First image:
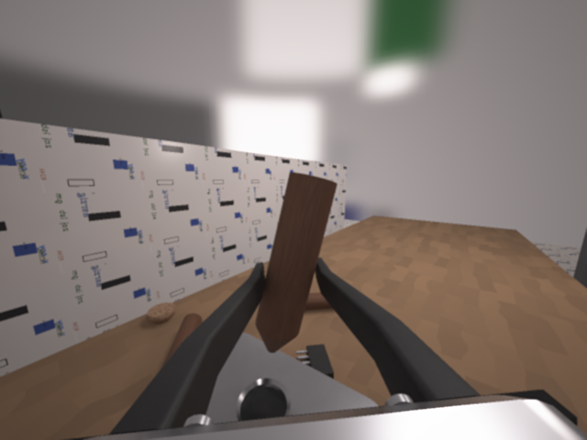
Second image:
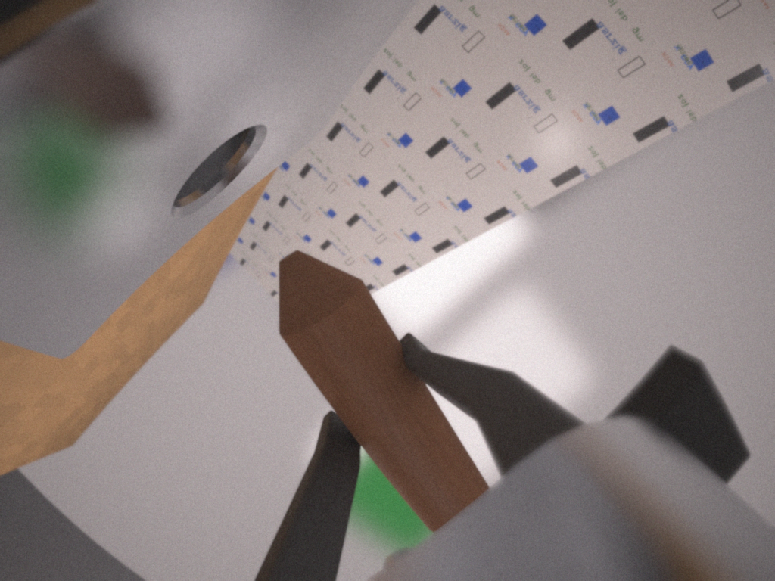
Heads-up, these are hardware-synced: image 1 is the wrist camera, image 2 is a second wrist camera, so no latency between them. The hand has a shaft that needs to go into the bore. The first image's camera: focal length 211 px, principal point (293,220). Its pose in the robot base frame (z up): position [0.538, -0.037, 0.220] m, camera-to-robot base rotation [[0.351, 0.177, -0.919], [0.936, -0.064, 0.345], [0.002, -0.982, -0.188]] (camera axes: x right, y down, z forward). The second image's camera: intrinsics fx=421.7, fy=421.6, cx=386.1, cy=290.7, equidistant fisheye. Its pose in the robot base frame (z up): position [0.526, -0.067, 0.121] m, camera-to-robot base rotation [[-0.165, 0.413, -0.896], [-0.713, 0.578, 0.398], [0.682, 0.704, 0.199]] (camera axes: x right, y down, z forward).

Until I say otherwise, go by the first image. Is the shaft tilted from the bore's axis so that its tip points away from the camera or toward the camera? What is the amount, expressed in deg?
Toward, 2 degrees
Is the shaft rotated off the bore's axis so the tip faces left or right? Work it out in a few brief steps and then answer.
Tip at (271,349)
50 mm back along its center line: (290,272)
If it were straight, that would be at (270,272)
The difference has a component of 20.6 px right
At about 1.75 px/mm, that's 20.6 / 1.75 = 11.8 mm
Its rear end leans asin(11.8 / 50) = 14° that way, so its tip points left
=> Left
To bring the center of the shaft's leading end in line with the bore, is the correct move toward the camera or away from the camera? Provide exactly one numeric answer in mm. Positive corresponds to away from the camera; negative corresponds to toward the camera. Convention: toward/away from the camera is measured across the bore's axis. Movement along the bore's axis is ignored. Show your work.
The first image: tip at (271,349), bore at (263,403)
The second image: tip at (288,255), bore at (219,172)
Let g be the gap along the axis, d the offset away from the first image's camera, and s the offset to the right in the first image
s ≈ 5.4 mm
In the first image it looks 24.2 mm out along the axis: 0.62 g + 0.78 d - 0.02 s = 24.2
In the second image it looks 28.4 mm out along the axis: 0.96 g + 0.26 d + 0.08 s = 28.4
Solving: g = 26.4 mm, d = 10.2 mm
=> -10.2
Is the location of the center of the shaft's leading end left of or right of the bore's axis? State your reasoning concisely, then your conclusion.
Tip at (271,349), bore at (263,403)
Gap along the axis ≈ 26.3 mm
Pushed straight in, it lands at (272,385)
Its miss has a component of 9.0 px right
Scale that way ≈ 1.67 px/mm
Offset = 9.0 / 1.67 = 5.4 mm
=> Right
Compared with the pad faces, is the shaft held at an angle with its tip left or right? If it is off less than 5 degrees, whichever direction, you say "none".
Left
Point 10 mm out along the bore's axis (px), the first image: (263,388)
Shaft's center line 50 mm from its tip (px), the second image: (381,398)
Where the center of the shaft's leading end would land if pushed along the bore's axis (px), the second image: (221,186)
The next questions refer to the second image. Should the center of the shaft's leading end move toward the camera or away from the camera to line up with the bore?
Toward
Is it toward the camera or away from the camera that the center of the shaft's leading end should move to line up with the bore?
Toward
